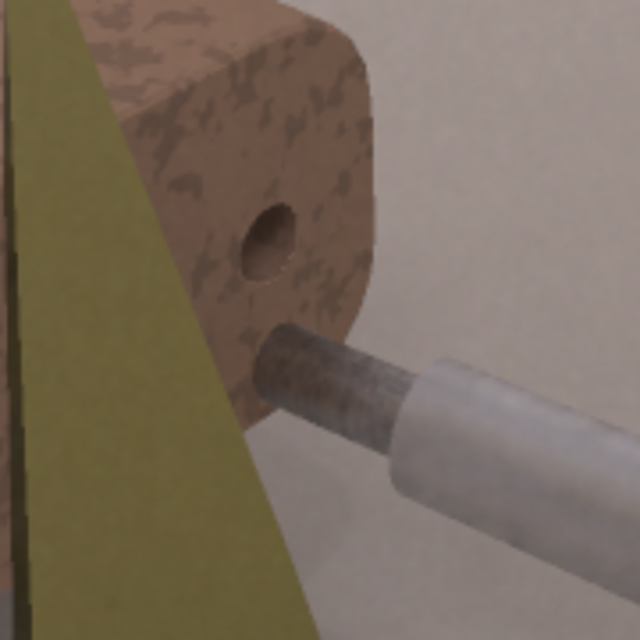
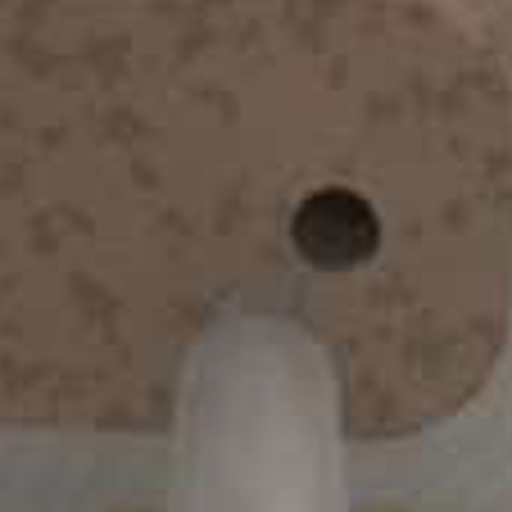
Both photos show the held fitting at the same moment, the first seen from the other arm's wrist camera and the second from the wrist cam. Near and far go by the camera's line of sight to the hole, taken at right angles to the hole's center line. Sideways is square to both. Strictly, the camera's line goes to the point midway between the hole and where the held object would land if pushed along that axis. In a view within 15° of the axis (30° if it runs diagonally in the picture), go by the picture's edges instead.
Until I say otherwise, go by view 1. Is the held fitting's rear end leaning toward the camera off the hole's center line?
no
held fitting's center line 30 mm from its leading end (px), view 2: (257, 490)
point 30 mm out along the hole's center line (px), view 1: (605, 420)
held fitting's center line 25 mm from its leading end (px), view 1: (585, 495)
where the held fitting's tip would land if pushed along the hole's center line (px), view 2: (267, 305)
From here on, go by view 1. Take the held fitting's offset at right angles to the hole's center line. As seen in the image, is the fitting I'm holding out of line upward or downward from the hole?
downward
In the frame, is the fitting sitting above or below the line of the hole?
Below
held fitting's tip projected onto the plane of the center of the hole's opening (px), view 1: (229, 333)
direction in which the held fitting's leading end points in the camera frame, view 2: [0.00, -0.27, 0.96]
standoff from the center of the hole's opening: 5 mm
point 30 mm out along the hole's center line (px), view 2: (281, 374)
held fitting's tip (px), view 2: (257, 326)
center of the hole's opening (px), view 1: (270, 244)
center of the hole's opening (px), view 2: (335, 231)
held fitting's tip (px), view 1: (275, 360)
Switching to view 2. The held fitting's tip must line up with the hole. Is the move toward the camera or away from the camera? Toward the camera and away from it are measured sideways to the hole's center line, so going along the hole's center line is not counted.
toward
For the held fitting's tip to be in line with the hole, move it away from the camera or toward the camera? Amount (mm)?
toward, 7 mm
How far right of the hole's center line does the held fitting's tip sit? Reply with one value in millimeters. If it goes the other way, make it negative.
-2
